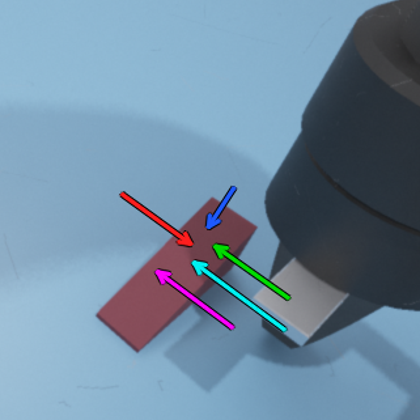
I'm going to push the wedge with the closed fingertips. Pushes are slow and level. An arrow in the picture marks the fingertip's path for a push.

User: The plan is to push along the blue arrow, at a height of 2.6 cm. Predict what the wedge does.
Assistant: It slides along with almost no turn.
